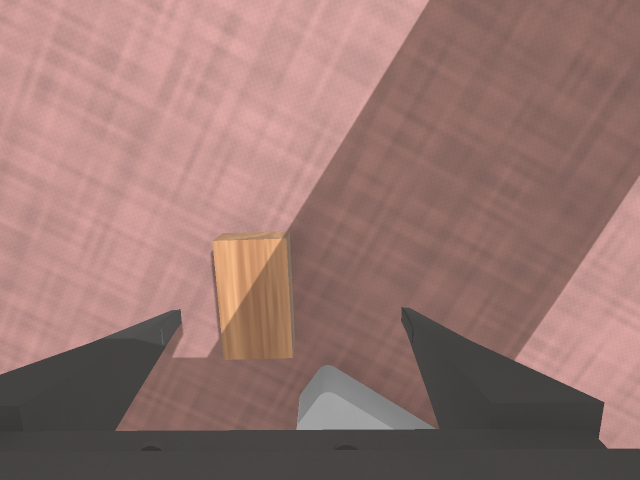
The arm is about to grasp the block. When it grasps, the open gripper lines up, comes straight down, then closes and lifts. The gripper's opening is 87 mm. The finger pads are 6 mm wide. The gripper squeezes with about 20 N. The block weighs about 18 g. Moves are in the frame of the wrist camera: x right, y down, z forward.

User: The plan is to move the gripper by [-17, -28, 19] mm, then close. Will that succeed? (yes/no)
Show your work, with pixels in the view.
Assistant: Open fingertips: [158, 244] and [353, 242]
Their height above the table: 10 mm
Way in: clear.
The fingers overlap it by 7 mm from their tips.
Width at the pads: 31 mm
Once gripped, the pads press on it head-on.
Weight: about 18 g
Center of mass: [257, 294], 25 mm horizontally from the middle of where it's gripped
The pads can hold that.
Answer: yes

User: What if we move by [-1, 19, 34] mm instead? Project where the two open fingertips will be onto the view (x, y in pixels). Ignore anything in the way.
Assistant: [204, 340] and [384, 339]

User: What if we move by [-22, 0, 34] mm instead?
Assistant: [161, 302] and [340, 300]
